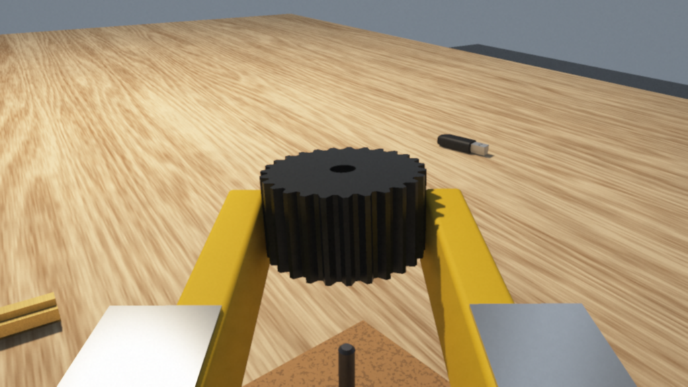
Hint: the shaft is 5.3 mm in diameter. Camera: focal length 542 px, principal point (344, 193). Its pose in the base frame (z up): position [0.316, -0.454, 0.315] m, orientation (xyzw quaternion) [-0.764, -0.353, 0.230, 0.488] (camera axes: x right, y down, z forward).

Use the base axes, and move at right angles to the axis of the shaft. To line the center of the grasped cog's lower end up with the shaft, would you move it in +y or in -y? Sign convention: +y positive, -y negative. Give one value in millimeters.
+2
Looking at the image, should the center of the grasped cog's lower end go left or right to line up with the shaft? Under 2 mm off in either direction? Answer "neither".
neither
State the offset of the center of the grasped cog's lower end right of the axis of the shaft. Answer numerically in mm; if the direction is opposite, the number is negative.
0
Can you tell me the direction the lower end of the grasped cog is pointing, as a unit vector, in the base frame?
[0.08, -0.03, -1.00]
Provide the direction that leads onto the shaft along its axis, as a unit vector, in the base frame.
[0.00, 0.00, -1.00]
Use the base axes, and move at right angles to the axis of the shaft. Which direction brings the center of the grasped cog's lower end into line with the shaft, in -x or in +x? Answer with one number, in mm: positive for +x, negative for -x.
-2
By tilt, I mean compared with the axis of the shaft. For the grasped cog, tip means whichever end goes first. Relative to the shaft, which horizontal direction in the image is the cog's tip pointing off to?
Right
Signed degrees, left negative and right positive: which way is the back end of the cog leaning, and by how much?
-2°
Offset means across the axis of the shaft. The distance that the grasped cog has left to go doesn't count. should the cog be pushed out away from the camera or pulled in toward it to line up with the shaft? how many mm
pushed out away from the camera, 3 mm
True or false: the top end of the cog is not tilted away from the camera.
False
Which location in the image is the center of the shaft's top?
(346, 346)
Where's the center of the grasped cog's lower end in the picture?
(345, 246)
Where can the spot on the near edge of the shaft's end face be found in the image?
(346, 350)
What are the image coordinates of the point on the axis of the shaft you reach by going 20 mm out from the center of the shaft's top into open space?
(346, 292)
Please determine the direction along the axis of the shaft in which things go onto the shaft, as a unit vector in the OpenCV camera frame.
[0.01, 0.91, 0.42]
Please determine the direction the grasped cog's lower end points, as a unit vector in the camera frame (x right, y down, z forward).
[0.04, 0.94, 0.34]
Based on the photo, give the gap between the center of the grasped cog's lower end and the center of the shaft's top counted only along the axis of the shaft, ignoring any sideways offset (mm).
37
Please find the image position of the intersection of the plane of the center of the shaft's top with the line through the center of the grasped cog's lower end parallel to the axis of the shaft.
(346, 354)
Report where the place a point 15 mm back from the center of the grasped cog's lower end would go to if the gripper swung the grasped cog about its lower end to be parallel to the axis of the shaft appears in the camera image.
(345, 196)
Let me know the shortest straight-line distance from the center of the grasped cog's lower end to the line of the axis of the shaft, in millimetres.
3
